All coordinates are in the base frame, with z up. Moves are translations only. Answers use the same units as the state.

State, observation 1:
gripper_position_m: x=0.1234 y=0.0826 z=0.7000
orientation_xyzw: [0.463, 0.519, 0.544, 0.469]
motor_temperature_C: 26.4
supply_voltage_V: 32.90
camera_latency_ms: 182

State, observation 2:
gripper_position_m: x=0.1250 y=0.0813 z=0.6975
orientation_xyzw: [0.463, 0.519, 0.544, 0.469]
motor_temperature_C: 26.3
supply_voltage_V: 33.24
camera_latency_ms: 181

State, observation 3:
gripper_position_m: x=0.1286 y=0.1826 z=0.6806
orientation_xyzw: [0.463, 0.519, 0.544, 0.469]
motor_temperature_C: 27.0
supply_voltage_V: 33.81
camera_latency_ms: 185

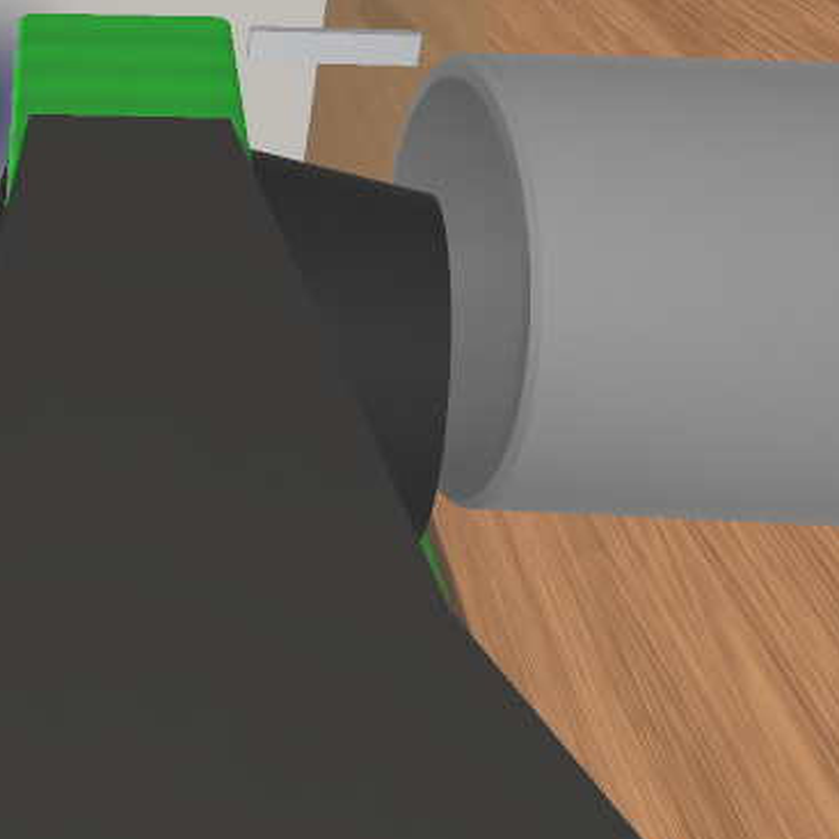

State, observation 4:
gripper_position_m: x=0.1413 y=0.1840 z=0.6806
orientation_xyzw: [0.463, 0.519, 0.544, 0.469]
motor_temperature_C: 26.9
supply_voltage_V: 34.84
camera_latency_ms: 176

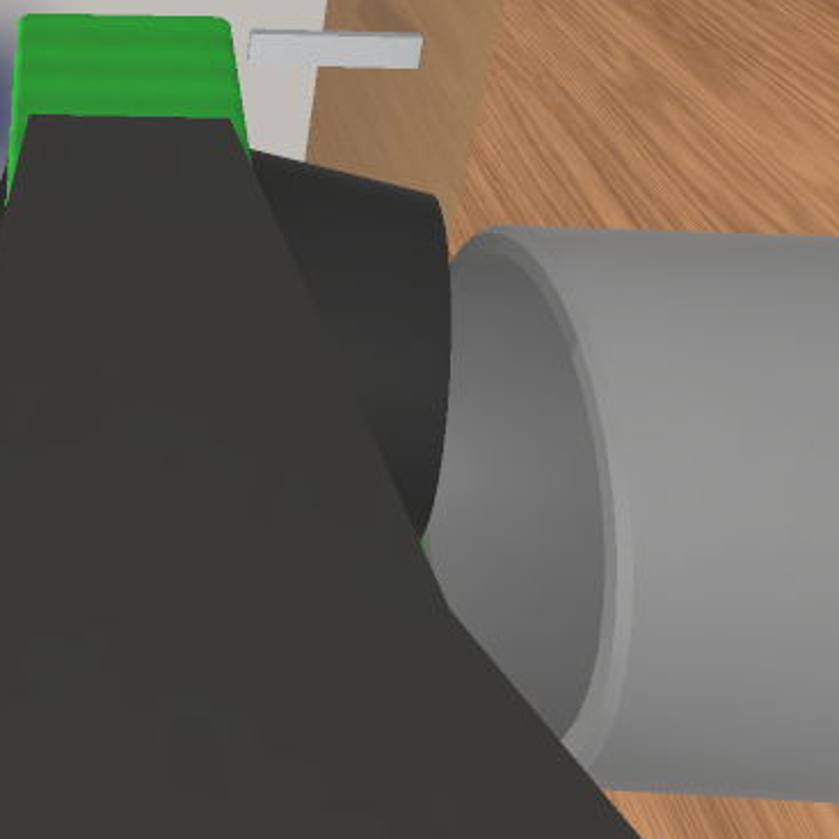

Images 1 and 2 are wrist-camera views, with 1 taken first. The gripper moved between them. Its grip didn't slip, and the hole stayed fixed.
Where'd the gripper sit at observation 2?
x=0.1250 y=0.0813 z=0.6975
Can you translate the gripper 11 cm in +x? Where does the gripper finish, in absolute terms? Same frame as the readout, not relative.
x=0.2513 y=0.1840 z=0.6806
